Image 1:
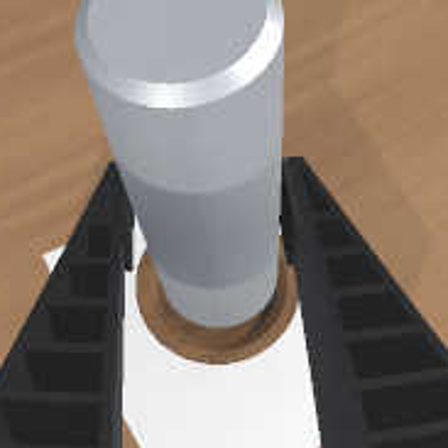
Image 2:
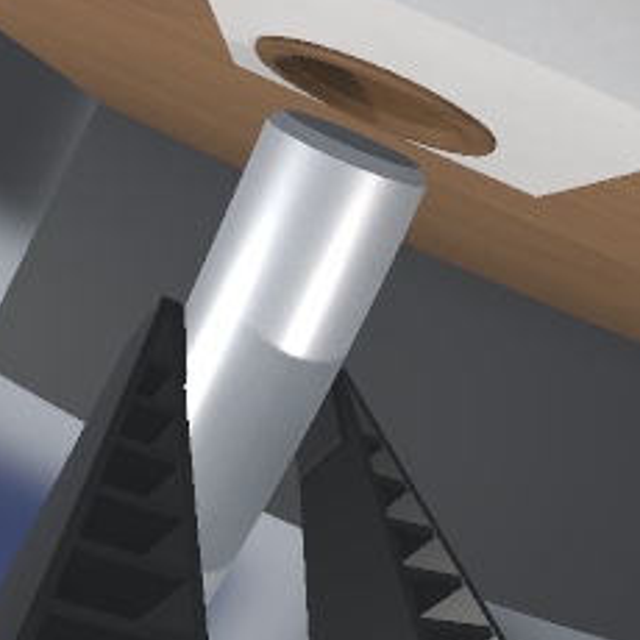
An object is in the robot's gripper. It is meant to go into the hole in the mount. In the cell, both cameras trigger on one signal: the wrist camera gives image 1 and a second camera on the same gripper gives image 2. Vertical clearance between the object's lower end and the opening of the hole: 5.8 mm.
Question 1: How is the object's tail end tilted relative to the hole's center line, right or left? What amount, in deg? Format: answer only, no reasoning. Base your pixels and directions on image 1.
left, 7°
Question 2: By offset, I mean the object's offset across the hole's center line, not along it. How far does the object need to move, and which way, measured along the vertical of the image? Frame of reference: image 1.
1.3 mm toward the bottom
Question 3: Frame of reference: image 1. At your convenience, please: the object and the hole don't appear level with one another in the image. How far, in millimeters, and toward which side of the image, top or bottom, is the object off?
Toward the top, 1.3 mm
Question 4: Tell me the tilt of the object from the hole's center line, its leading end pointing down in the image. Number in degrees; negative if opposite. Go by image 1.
12
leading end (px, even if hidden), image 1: x=220, y=276
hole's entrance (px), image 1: x=218, y=284
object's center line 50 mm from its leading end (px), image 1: x=204, y=184
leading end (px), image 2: x=352, y=138
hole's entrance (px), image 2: x=372, y=103
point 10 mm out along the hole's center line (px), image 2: x=344, y=164
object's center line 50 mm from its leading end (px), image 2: x=224, y=415
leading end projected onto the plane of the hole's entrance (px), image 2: x=368, y=103
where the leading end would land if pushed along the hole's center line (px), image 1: x=218, y=279
